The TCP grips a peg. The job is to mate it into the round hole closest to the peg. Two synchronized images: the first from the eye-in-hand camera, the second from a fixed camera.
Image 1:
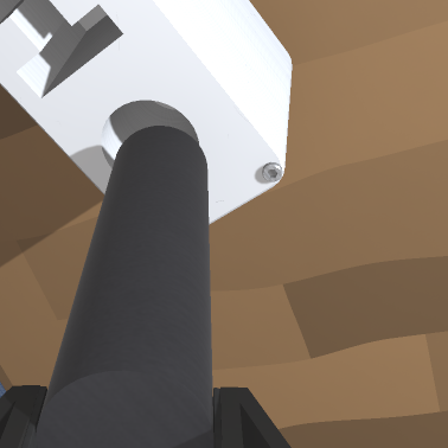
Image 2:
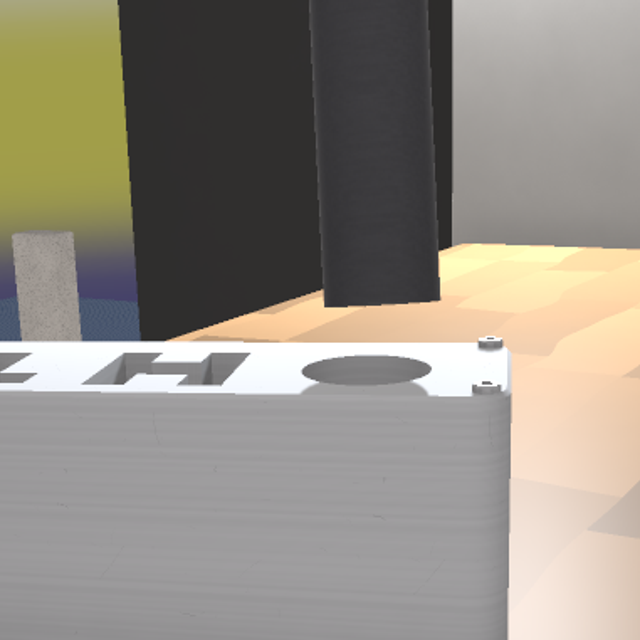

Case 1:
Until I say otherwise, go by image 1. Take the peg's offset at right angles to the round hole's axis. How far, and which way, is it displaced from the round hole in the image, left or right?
5.7 mm right
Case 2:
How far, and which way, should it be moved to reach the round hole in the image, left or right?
5.7 mm left
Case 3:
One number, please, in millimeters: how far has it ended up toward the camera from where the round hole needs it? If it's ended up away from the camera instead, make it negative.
+2.1 mm
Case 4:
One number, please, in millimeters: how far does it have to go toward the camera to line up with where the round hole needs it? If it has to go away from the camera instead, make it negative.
-2.1 mm
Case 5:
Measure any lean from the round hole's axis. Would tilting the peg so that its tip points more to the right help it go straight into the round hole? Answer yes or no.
yes
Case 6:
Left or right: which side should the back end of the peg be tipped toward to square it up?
Left
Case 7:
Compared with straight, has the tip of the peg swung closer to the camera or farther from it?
farther
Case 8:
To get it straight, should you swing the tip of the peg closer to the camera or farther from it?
closer
